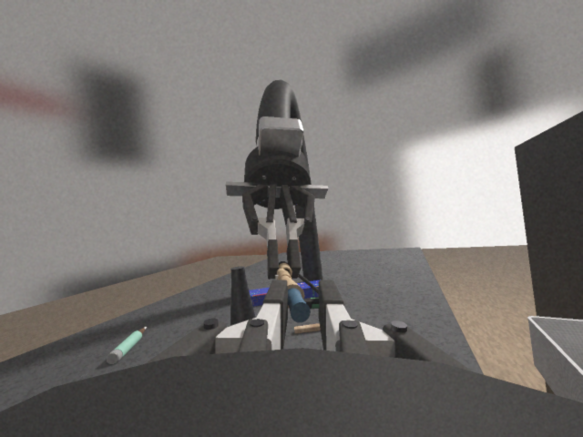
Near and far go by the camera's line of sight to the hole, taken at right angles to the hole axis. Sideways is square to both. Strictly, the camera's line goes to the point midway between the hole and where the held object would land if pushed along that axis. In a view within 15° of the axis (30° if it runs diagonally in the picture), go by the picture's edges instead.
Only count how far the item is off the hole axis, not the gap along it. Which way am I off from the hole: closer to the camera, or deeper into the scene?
Closer to the camera.
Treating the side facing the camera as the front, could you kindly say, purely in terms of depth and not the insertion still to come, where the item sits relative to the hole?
In front of it
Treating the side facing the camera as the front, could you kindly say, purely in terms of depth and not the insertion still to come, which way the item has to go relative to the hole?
Toward the back
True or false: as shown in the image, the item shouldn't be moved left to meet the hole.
True
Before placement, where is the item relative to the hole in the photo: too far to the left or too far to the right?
It's too far to the left.
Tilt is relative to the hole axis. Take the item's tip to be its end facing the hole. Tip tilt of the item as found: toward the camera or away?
As found, the tip is tilted 2.0° away from the camera.
